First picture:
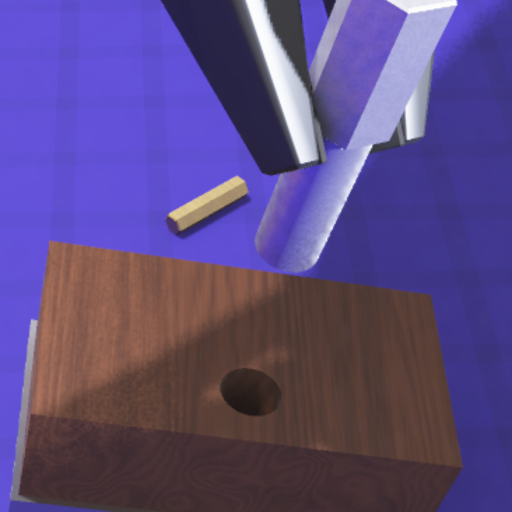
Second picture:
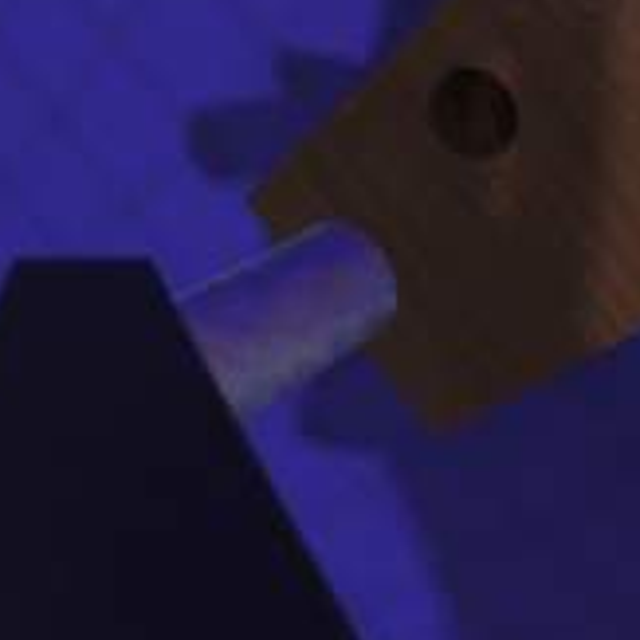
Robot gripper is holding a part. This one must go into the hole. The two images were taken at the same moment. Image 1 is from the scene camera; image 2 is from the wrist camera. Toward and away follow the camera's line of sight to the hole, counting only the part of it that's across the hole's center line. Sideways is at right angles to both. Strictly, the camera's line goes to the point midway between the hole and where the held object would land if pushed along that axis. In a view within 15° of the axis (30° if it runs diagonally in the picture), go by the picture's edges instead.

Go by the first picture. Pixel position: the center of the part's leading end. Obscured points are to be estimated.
(284, 251)
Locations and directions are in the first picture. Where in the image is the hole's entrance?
(250, 391)
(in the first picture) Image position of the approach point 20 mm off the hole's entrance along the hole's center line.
(270, 336)
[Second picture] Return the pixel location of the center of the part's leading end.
(355, 273)
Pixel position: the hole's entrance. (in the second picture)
(472, 113)
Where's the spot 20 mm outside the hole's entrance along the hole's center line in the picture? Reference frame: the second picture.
(409, 170)
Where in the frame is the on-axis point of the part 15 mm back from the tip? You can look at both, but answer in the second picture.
(266, 326)
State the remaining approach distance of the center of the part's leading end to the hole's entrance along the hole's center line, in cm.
4.21 cm
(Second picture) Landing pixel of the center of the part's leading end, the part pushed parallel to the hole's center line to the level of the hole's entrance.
(502, 130)
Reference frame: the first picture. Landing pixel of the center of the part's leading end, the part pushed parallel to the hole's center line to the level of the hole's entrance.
(241, 375)
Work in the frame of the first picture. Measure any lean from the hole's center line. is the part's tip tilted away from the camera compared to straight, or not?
yes
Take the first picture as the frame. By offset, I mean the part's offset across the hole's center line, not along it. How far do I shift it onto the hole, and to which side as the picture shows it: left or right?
3.5 mm to the right
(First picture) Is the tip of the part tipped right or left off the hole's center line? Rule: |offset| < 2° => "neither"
left
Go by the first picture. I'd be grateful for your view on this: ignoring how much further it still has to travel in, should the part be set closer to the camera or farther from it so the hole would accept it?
closer
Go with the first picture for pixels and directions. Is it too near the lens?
No
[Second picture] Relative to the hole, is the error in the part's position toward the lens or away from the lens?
Toward the lens
